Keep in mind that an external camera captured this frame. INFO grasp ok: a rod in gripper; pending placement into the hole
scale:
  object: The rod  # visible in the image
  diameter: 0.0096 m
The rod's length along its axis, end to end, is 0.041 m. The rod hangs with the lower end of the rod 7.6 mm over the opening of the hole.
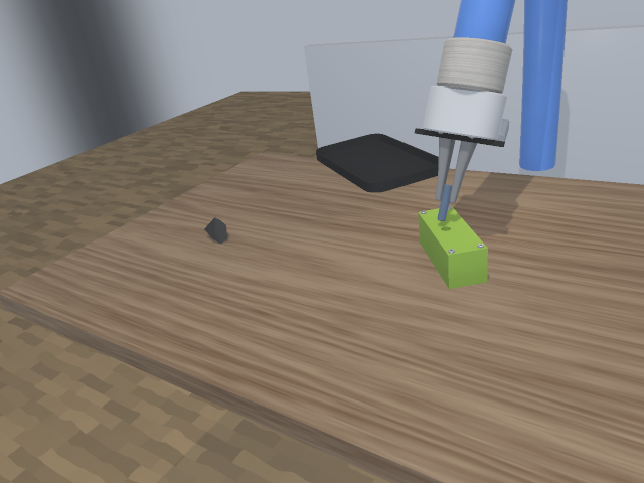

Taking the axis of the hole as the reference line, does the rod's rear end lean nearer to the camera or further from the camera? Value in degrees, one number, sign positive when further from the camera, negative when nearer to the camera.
+16

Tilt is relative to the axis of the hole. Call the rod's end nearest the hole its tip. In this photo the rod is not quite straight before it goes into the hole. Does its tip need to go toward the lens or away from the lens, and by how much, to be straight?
Away from the lens, 16°

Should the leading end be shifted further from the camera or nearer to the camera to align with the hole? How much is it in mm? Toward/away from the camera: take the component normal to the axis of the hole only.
Hard to tell from this view: probably between 16.0 mm nearer and 5.0 mm nearer. I'd look again from closer, or from another side.

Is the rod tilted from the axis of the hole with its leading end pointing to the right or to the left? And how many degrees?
Left, 13°

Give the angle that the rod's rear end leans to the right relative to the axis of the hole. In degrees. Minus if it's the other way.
+13

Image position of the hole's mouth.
x=445, y=229

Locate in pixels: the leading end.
x=440, y=220

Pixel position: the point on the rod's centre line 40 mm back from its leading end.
x=448, y=186

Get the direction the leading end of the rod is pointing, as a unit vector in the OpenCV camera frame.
[-0.14, 0.96, 0.26]

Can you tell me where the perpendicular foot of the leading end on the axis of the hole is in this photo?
x=445, y=223

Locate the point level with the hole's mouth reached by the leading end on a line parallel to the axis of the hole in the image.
x=441, y=226
